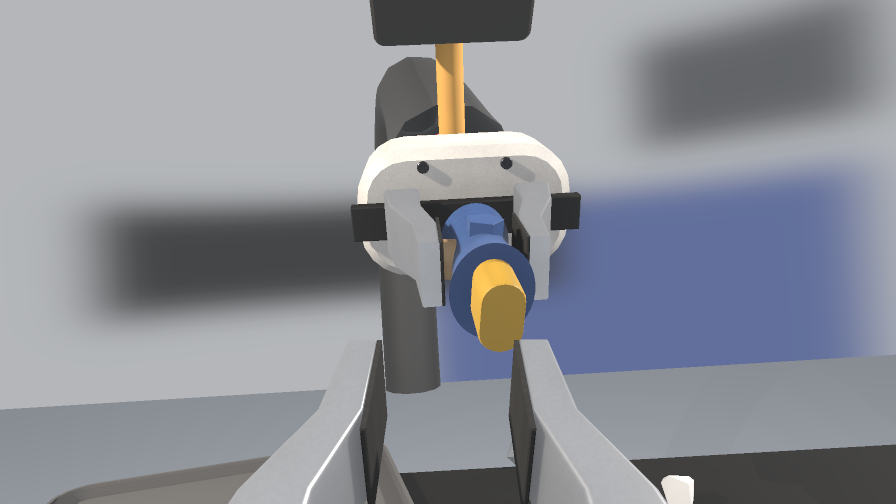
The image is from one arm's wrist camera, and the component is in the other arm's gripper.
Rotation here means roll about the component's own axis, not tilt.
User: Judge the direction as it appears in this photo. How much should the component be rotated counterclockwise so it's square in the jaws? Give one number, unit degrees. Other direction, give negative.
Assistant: 5
